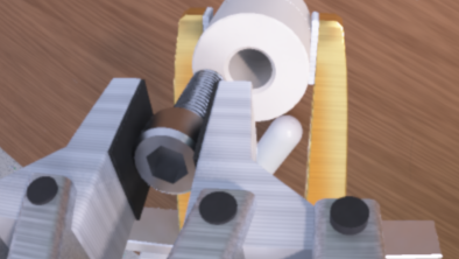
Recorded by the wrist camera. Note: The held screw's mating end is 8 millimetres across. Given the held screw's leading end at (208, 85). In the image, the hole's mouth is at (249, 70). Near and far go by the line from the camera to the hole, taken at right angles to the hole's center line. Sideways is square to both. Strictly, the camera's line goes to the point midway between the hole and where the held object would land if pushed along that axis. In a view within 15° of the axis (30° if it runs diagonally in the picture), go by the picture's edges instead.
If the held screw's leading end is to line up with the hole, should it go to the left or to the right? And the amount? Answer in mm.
7.0 mm right
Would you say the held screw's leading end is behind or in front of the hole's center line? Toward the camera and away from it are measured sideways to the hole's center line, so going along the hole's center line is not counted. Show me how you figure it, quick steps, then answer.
Leading end at (208, 85), hole at (249, 70)
Gap along the axis ≈ 0.3 mm
Pushed straight in, it lands at (208, 84)
Its miss has a component of 28.1 px away from the viewer
Scale that way ≈ 4.21 px/mm
Offset = 28.1 / 4.21 = 6.7 mm
So: behind
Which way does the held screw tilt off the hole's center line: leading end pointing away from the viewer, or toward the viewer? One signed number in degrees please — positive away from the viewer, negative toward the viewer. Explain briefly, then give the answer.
If it were straight, the held screw would be seen about 30° from end-on
It's seen about 27° from end-on
Its back end leans 30 - 27 = 3° toward the viewer, so its leading end points away from the viewer
So: 3
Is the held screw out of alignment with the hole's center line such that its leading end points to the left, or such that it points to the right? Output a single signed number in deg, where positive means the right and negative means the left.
1
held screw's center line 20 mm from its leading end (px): (184, 131)
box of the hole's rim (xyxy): [227, 50, 272, 90]
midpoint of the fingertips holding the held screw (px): (186, 117)
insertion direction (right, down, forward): [0.00, -0.45, 0.89]
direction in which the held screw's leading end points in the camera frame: [0.00, -0.41, 0.91]
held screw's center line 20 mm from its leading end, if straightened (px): (185, 136)
